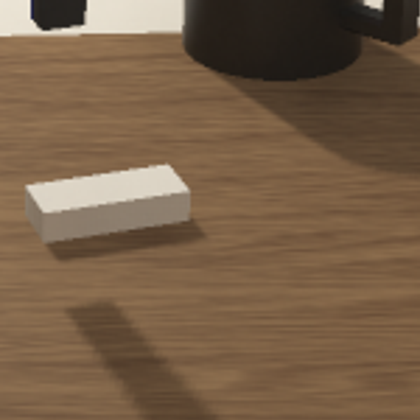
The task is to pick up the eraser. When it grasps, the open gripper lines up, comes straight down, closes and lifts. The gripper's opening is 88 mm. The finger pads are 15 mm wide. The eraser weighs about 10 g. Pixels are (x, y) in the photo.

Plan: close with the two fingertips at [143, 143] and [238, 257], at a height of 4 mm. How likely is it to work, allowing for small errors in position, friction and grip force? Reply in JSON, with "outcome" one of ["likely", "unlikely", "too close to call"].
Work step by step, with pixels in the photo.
Way in: clear.
The fingers overlap it by 7 mm from their tips.
Width at the pads: 20 mm
Once gripped, the pads press on it head-on.
Weight: about 10 g
Center of mass: [107, 203], 25 mm horizontally from the middle of where it's gripped
The pads can hold that.
Answer: {"outcome": "likely"}
